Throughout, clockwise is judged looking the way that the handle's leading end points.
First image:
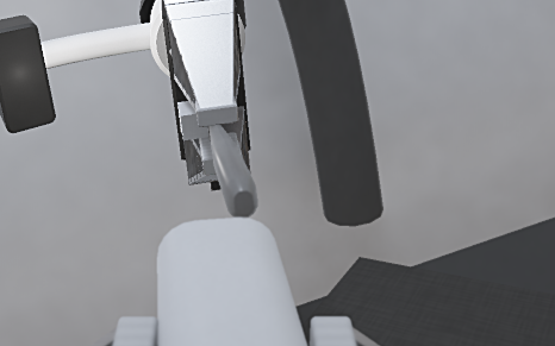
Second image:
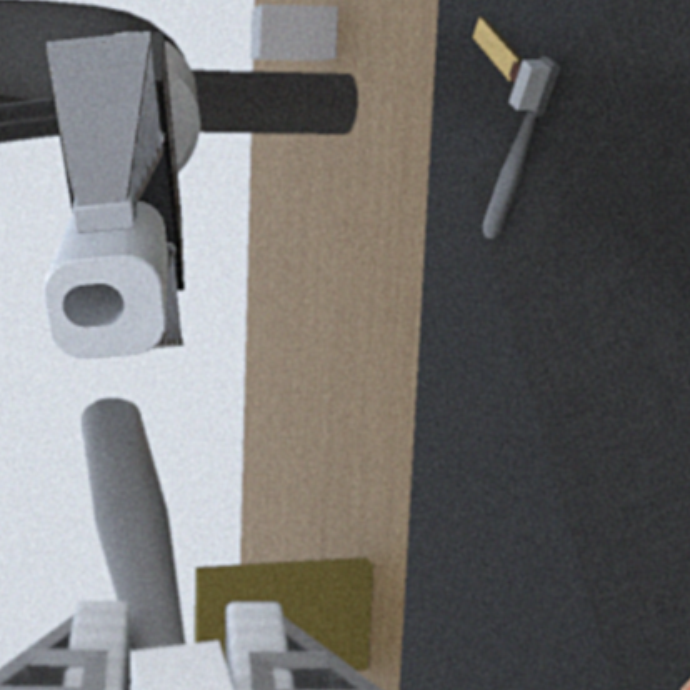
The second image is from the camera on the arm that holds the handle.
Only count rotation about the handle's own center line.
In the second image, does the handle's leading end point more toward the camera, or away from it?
Away
